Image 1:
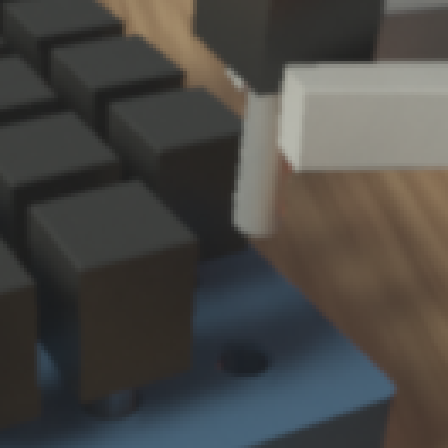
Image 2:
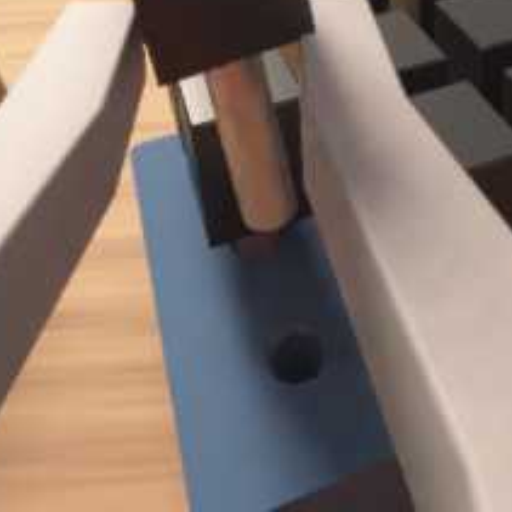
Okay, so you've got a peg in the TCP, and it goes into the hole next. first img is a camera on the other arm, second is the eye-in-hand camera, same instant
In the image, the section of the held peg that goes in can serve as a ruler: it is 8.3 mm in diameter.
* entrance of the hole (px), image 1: [244, 358]
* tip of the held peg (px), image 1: [258, 220]
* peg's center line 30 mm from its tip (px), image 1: [278, 66]
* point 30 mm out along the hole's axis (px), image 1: [257, 219]
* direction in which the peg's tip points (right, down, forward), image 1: [-0.09, 0.69, 0.71]
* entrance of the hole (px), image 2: [297, 353]
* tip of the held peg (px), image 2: [269, 209]
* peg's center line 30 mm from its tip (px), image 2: [226, 39]
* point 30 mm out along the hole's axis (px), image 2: [282, 213]
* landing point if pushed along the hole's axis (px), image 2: [286, 353]
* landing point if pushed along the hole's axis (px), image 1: [245, 364]

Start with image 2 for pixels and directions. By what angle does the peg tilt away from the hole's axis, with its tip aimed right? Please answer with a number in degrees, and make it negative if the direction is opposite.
+6

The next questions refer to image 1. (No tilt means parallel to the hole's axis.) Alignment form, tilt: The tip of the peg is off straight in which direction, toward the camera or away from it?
The tip is off straight by 6° away from the camera.

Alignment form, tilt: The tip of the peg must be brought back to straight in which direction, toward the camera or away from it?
The tip must be brought back 6° toward the camera.
